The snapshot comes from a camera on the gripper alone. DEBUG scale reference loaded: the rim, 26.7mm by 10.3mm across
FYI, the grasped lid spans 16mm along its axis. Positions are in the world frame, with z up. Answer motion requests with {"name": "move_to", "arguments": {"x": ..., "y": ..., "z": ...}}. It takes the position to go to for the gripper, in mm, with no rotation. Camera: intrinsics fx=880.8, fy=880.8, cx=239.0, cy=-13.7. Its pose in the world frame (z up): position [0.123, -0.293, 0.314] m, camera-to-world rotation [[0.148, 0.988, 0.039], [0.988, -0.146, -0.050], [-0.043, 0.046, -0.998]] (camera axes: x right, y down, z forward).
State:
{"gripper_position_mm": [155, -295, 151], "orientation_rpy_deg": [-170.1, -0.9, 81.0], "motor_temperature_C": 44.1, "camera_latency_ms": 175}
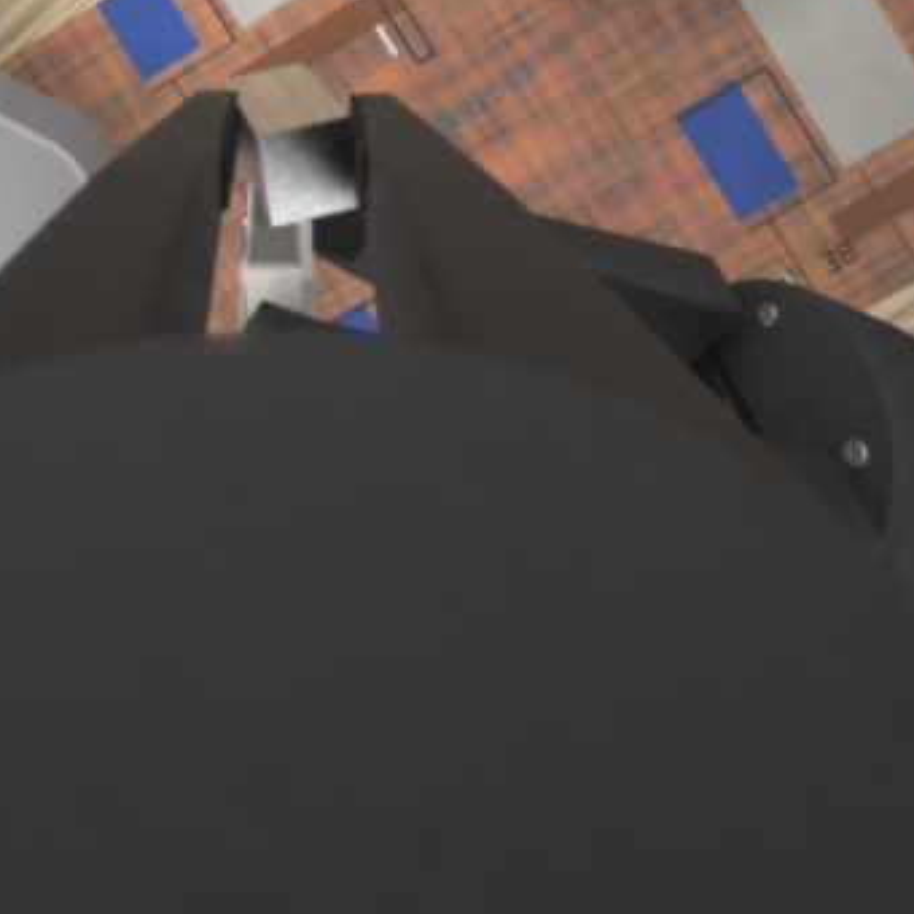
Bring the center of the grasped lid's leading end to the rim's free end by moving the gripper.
{"name": "move_to", "arguments": {"x": 164, "y": -300, "z": 144}}
